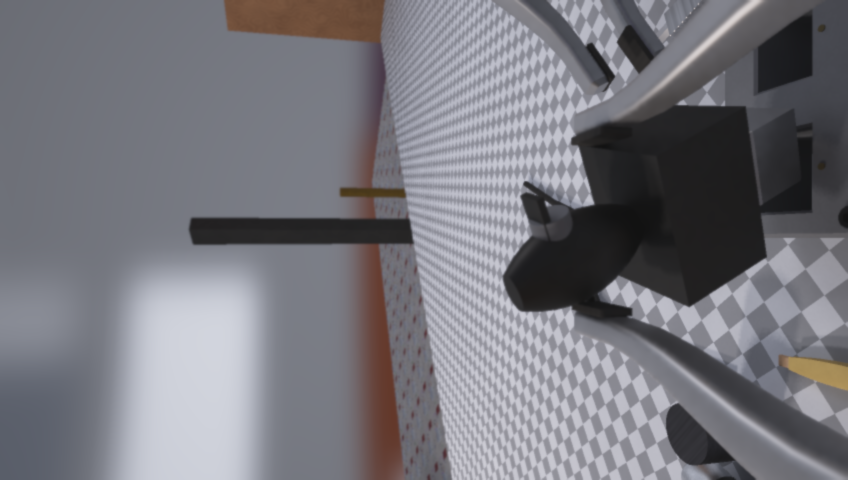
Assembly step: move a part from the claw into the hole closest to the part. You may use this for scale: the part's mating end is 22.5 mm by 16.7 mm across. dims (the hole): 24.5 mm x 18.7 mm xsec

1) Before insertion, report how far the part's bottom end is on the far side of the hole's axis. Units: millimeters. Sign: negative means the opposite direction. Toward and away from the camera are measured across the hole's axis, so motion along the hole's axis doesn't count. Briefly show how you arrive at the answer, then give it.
Leading end at (771, 141), hole at (781, 172)
Gap along the axis ≈ 6.0 mm
Pushed straight in, it lands at (787, 142)
Its miss has a component of 1.8 px toward the camera
Scale that way ≈ 2.88 px/mm
Offset = 1.8 / 2.88 = 0.6 mm
Answer: -0.6
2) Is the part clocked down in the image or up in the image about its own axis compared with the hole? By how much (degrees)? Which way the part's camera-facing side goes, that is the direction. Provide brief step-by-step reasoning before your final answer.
Across its leading end, its midline runs from (767, 108) to (775, 173)
Matched to the hole, that would run from (758, 109) to (784, 173)
So it's rolled about 16° down in the image
Answer: down, 16°
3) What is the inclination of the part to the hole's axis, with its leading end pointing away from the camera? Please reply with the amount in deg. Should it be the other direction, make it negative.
6
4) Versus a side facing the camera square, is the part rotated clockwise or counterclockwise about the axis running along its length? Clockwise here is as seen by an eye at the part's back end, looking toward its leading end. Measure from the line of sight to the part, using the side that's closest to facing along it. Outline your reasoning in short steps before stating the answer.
Across its leading end, its midline runs from (767, 108) to (775, 173)
Square to the camera, that would run from (750, 113) to (793, 171)
So it's rolled about 33° clockwise
Answer: clockwise
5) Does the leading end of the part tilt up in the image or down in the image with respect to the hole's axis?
up
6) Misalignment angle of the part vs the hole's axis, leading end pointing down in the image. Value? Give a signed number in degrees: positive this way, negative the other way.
-27
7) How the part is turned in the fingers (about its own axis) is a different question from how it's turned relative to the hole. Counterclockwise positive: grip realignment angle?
+16°
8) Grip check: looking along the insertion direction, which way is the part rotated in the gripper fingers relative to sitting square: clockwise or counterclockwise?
Clockwise
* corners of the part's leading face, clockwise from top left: (742, 107), (794, 108), (801, 177), (751, 170)
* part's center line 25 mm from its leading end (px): (709, 178)
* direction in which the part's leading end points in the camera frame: [0.86, -0.46, 0.20]
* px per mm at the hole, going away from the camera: 2.8
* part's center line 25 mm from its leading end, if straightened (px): (700, 138)
